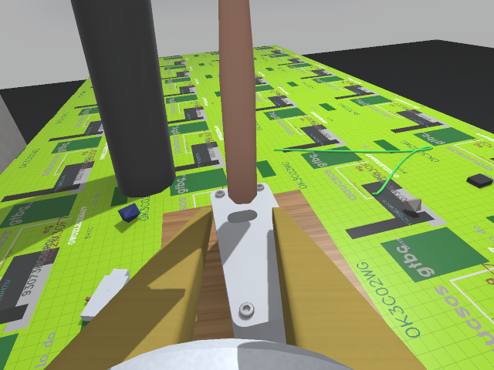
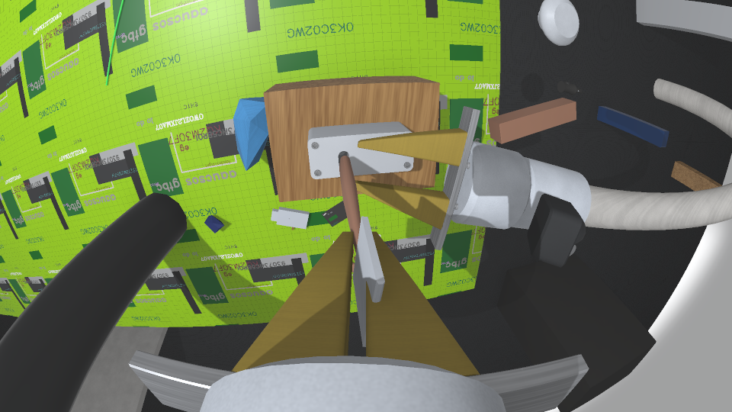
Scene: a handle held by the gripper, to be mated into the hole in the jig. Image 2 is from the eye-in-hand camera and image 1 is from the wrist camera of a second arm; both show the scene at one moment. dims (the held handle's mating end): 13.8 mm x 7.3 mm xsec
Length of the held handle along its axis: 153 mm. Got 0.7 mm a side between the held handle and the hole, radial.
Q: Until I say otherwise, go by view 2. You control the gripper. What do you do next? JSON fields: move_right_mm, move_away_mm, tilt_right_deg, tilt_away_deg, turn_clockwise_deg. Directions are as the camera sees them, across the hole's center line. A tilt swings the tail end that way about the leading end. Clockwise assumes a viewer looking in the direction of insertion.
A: {"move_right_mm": 0.3, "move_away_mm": 1.1, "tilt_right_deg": 1, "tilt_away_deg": 3, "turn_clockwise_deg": -10}
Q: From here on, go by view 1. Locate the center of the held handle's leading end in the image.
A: [242, 201]
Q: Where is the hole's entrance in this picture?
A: [242, 216]
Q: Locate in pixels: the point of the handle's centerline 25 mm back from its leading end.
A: [240, 154]
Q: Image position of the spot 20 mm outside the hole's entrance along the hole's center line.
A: [239, 182]
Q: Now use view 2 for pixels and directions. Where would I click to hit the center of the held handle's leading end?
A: [344, 162]
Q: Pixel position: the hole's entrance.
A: [344, 160]
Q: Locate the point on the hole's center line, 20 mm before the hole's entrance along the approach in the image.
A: [346, 169]
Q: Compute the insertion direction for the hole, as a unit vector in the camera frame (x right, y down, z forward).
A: [-0.16, -0.47, 0.87]
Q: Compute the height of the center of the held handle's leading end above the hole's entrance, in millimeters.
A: 8.7
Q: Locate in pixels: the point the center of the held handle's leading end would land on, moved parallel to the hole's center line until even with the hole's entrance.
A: [343, 159]
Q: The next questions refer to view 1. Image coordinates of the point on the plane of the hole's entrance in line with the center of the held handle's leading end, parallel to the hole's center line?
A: [244, 215]
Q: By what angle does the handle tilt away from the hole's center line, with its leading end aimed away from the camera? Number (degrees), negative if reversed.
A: -2
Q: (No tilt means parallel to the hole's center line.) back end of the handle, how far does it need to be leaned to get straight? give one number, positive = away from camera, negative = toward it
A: -2°
